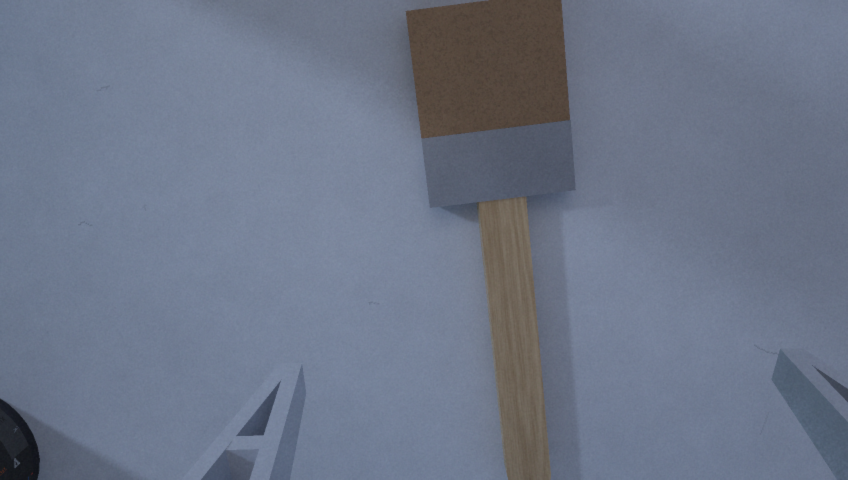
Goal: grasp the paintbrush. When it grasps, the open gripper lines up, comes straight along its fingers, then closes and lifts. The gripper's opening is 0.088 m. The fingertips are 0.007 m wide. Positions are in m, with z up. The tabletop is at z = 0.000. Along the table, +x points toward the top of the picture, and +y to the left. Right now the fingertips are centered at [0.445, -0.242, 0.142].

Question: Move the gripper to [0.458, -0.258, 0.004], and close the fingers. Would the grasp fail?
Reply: No.
